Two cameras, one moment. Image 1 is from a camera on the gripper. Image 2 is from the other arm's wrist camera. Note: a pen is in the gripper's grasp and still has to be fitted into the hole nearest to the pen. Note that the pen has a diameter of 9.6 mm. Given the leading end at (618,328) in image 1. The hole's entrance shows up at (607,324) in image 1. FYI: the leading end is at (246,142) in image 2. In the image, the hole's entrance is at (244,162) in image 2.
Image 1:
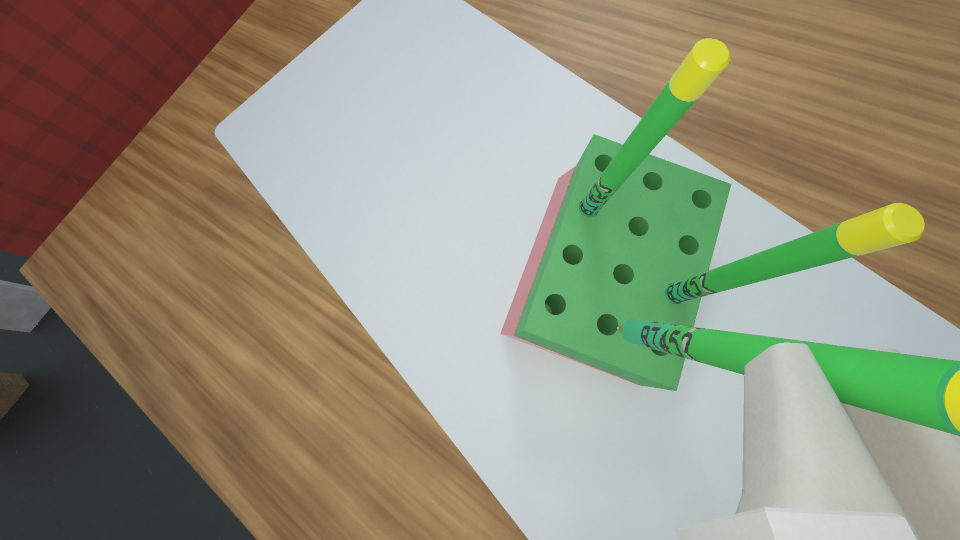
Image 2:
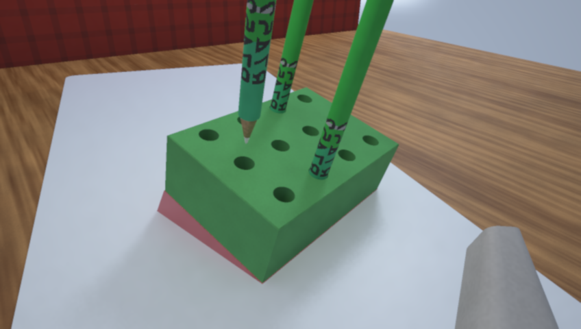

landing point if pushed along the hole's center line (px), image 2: (241,165)
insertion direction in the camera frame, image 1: [-0.04, 0.22, 0.98]
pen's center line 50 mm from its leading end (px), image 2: (257,43)
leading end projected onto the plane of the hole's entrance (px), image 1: (607,330)
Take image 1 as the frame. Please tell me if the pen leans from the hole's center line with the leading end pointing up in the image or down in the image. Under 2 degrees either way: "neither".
up
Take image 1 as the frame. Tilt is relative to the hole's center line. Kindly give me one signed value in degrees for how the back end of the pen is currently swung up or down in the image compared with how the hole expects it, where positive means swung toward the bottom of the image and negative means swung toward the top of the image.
+8°
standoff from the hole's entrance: 13.7 mm
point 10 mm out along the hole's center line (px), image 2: (247,146)
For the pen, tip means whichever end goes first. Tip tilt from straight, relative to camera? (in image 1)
3° away from the camera.
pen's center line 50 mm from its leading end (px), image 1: (675,339)
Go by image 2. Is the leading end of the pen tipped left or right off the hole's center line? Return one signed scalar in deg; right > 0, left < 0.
3
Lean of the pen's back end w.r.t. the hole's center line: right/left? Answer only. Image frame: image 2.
left
